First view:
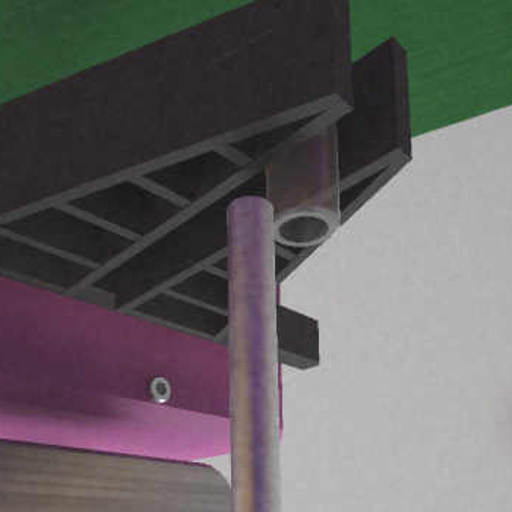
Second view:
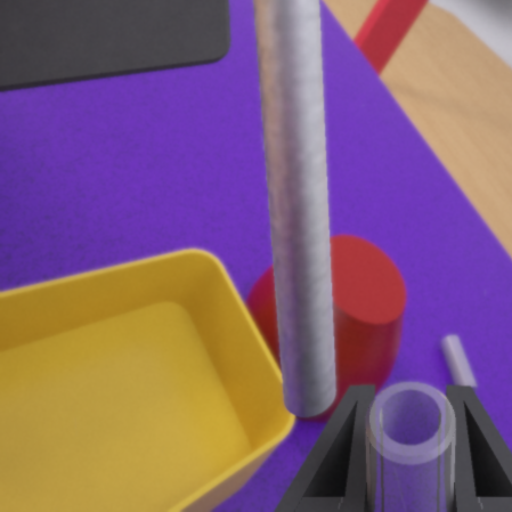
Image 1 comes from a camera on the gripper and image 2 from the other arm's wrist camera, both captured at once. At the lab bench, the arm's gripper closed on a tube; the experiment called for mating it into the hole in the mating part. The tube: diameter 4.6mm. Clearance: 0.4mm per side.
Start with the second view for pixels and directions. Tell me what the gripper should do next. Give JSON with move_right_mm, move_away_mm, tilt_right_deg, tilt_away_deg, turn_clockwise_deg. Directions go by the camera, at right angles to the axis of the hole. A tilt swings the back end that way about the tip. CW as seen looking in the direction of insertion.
{"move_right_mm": 8.8, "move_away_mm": -1.9, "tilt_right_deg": 0, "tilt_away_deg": 0, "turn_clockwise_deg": 0}
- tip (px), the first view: (250, 209)
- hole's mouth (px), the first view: (303, 230)
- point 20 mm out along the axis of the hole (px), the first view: (308, 406)
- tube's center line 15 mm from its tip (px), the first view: (253, 356)
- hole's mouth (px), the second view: (410, 415)
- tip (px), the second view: (310, 394)
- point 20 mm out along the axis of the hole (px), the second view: (410, 211)
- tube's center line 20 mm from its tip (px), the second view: (297, 187)
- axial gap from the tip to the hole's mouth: 1.7 mm
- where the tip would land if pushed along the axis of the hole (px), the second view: (311, 409)
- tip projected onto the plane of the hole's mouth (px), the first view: (249, 194)
